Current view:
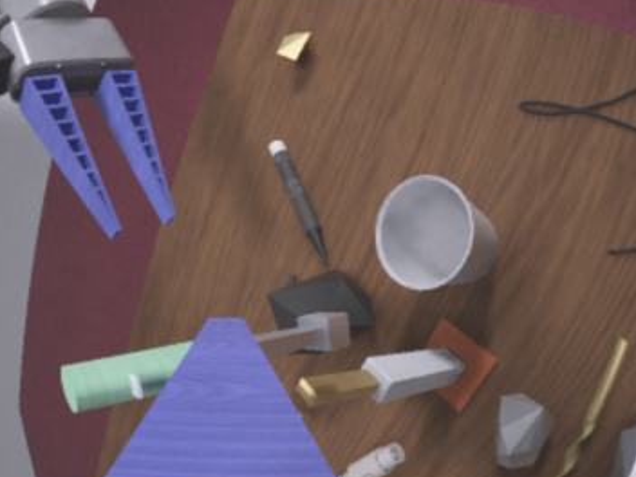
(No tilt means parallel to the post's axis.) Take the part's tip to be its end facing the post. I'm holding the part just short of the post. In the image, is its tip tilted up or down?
Up
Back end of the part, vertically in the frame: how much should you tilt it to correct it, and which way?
8.5°, up
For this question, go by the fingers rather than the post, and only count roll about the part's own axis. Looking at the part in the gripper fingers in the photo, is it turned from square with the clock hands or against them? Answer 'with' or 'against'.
against
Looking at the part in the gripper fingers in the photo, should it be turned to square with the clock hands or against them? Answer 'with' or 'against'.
with
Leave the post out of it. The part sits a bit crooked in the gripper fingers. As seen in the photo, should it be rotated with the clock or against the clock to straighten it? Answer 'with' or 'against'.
with
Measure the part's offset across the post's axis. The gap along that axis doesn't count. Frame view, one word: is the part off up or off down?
up
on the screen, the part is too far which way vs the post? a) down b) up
b
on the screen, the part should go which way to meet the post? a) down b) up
a
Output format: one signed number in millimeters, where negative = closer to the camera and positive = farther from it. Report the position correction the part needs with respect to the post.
21.6
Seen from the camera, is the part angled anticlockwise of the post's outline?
Yes
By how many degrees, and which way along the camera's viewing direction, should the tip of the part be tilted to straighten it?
7.8° away from the camera
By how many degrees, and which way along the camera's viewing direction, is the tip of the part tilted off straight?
7.8° toward the camera
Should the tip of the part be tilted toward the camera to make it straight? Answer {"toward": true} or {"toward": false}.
{"toward": false}
